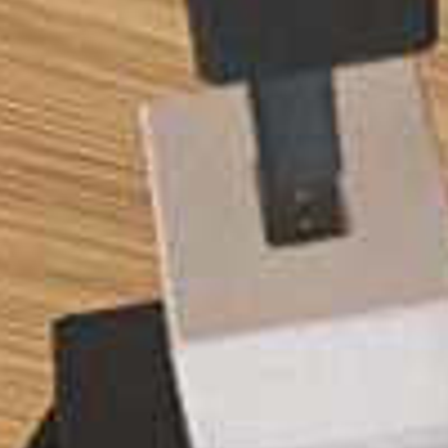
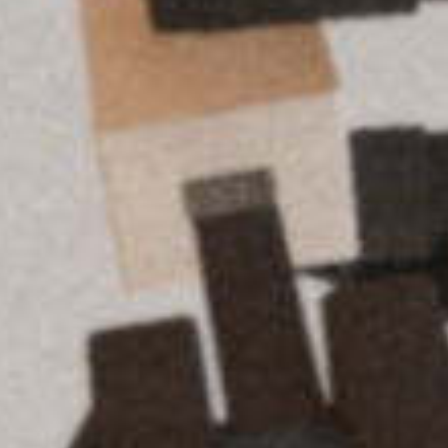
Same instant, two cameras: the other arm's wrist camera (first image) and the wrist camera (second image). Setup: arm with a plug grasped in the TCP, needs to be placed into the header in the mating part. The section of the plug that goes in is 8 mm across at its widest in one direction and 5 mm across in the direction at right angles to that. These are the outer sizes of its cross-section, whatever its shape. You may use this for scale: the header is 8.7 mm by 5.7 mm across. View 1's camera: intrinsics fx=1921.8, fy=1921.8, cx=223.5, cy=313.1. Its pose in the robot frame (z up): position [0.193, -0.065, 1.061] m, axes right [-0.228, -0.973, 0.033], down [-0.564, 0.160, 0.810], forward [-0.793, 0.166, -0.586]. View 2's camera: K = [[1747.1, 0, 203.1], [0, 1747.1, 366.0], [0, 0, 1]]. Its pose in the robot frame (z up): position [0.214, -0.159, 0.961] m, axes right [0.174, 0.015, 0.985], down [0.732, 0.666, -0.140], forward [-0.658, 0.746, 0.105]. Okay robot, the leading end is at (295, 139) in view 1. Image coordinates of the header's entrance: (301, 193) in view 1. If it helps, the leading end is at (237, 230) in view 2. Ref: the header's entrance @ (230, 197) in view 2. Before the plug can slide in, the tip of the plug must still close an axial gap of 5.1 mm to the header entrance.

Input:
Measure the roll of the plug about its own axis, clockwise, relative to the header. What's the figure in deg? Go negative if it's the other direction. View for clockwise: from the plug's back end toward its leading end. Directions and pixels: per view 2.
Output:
0
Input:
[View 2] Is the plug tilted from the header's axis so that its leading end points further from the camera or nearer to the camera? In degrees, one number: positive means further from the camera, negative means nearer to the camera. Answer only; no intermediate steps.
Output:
0
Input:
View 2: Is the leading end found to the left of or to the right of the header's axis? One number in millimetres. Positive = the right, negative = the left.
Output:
0
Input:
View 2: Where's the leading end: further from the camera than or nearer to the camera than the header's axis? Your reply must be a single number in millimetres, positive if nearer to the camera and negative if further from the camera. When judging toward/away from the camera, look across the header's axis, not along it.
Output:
0
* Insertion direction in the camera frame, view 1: [0.11, 0.63, 0.77]
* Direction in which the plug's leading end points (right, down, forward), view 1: [0.12, 0.63, 0.77]
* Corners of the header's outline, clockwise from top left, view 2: (179, 180), (274, 164), (280, 214), (187, 230)
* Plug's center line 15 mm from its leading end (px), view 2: (260, 339)
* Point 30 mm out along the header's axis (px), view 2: (277, 420)
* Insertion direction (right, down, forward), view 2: [-0.11, -0.66, 0.75]
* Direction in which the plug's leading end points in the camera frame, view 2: [-0.11, -0.66, 0.74]
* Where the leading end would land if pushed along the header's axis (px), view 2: (230, 197)
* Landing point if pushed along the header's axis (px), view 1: (302, 194)
